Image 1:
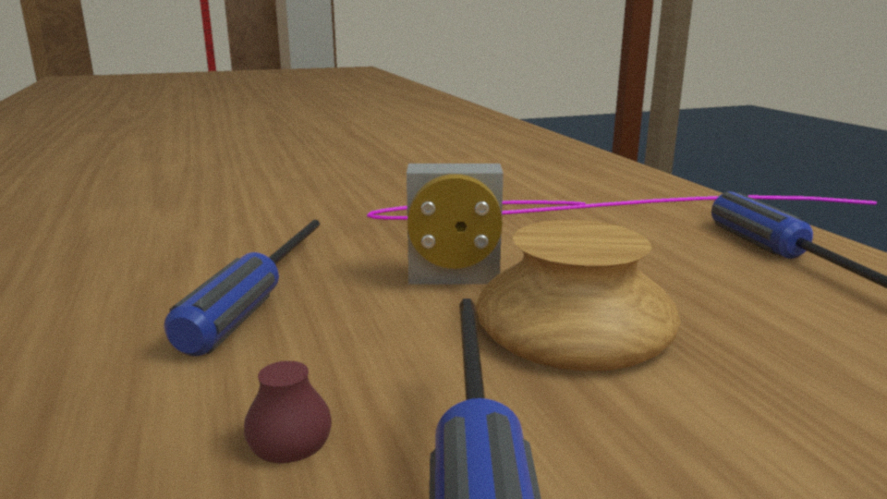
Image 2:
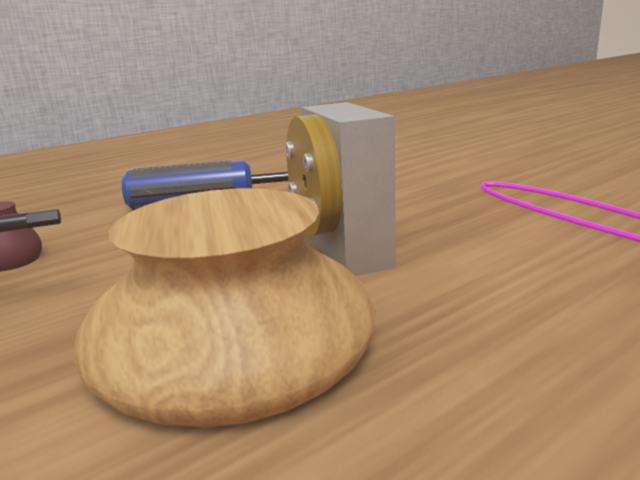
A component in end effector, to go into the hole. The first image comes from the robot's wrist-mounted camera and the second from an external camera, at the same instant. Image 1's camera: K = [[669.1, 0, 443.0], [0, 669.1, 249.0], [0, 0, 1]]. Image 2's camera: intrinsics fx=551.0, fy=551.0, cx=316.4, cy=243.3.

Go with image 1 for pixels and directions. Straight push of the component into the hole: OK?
Yes. It's lined up and straight, so guide it straight in.

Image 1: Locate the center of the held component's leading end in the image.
(466, 303)

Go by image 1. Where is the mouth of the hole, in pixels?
(460, 227)

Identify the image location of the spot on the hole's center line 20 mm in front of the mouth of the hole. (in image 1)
(461, 241)

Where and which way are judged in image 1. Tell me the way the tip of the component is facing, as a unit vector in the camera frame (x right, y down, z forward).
[-0.01, -0.34, 0.94]

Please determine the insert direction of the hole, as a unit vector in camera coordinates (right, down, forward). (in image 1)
[0.00, -0.35, 0.94]

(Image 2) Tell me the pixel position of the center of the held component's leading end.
(60, 216)

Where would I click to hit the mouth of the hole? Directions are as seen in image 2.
(304, 182)

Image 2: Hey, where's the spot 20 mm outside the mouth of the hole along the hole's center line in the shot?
(253, 189)

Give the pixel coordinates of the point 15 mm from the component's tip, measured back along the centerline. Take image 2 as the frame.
(11, 222)

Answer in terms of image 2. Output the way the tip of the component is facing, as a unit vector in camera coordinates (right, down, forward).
[0.95, -0.16, 0.27]

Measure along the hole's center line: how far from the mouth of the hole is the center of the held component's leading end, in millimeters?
87.5 mm

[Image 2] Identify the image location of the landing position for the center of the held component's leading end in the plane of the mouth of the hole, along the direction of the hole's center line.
(304, 181)

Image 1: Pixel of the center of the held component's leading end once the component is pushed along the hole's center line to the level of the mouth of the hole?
(460, 226)
